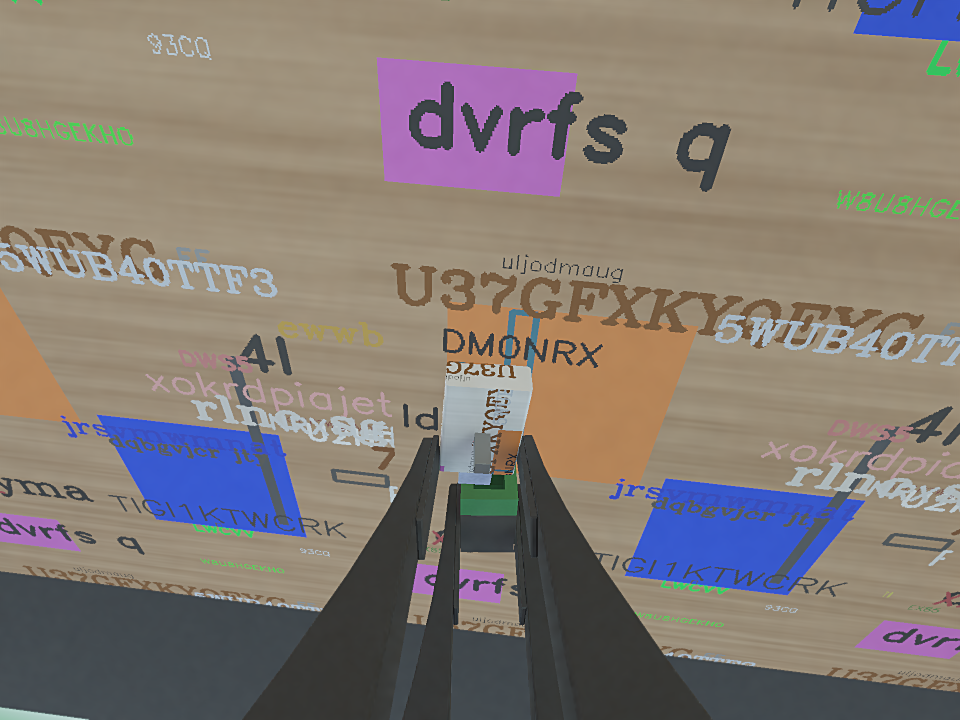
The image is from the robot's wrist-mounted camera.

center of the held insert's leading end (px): [473, 475]
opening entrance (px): [489, 480]
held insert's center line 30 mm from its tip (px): [487, 385]
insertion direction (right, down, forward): [-0.02, 0.78, 0.63]
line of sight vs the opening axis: 39°
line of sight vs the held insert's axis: 37°
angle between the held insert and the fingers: 62°
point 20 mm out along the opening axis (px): [491, 426]
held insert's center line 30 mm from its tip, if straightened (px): [476, 380]
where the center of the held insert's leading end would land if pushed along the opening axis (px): [473, 506]
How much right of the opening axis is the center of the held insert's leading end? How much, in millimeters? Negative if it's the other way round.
-4
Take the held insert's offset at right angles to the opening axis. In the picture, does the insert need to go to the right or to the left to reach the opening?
It needs to go to the right.
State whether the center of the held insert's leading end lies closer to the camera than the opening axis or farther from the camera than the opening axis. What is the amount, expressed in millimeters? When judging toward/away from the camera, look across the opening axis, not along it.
closer, 9 mm
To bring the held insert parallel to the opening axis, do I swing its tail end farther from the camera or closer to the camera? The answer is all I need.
farther
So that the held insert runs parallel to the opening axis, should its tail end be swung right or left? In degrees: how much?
left, 5°
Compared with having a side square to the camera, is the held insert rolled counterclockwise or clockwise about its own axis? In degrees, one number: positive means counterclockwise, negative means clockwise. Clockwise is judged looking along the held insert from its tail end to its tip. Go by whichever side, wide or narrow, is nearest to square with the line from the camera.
7
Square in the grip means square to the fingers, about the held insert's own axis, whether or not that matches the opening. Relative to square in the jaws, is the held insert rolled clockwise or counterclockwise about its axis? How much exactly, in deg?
0°
